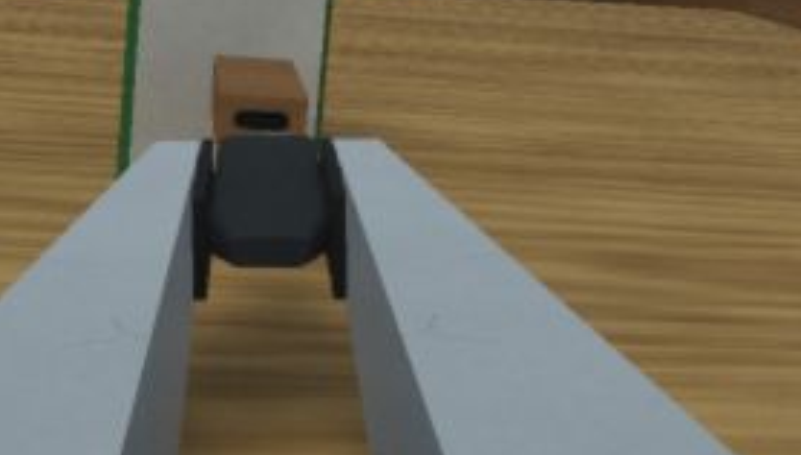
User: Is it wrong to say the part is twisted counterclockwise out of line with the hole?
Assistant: No
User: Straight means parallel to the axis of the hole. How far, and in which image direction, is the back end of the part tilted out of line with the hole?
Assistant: 3° to the left
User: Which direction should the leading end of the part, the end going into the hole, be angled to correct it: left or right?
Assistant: left
